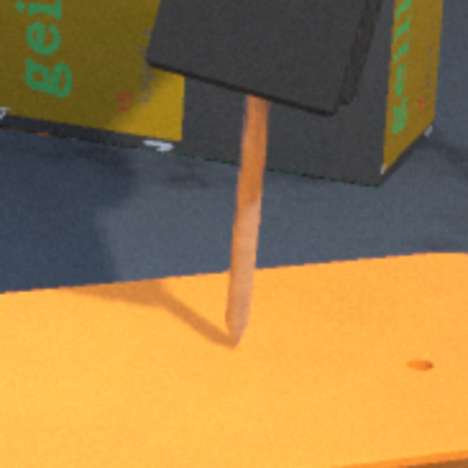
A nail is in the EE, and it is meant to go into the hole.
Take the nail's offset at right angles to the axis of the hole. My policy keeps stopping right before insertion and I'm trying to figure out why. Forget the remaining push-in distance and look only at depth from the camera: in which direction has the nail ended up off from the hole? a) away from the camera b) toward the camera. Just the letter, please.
a

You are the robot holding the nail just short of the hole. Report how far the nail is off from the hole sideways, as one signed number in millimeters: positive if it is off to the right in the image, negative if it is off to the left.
-24.0 mm

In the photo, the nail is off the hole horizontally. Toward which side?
The left side

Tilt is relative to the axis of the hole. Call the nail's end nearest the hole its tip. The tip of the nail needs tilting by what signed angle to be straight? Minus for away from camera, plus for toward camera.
+20°

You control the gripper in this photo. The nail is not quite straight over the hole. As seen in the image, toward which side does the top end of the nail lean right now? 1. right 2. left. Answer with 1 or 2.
1

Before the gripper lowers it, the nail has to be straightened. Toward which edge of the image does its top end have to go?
Left

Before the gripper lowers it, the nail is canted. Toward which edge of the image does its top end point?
Right
